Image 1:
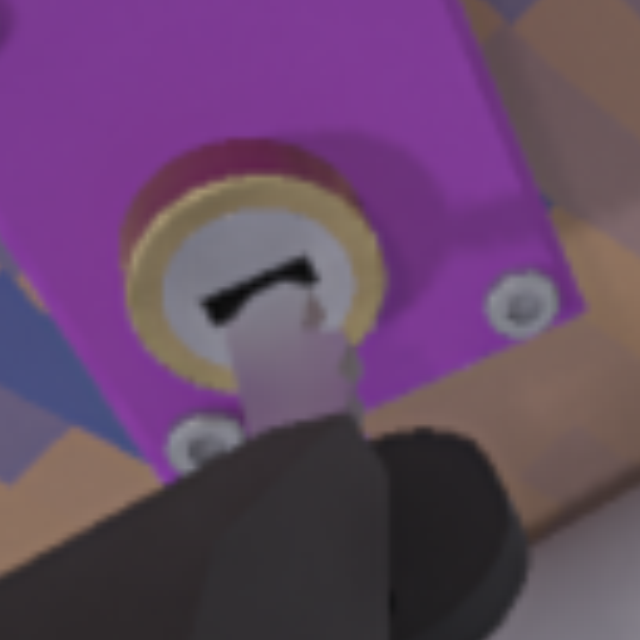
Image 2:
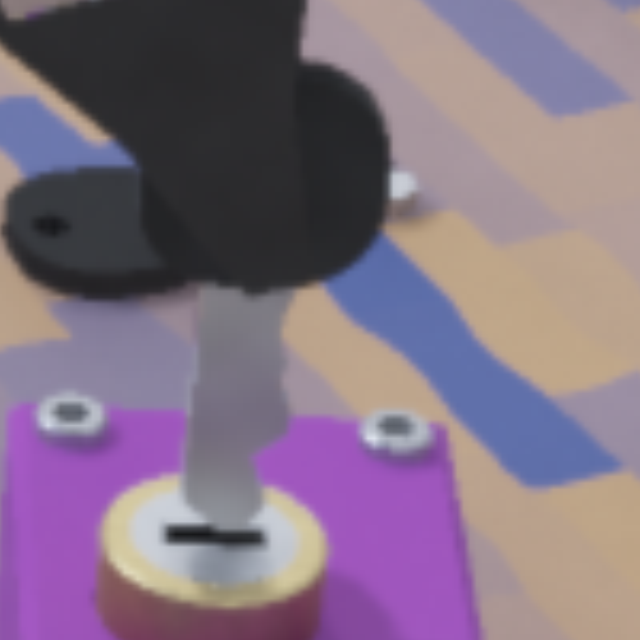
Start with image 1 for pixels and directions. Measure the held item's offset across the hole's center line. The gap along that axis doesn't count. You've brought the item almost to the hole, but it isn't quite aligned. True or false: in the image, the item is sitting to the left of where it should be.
False

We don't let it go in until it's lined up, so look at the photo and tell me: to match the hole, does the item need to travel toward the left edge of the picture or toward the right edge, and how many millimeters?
Toward the left edge, 1.1 mm

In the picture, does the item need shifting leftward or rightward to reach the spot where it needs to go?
It needs shifting leftward.
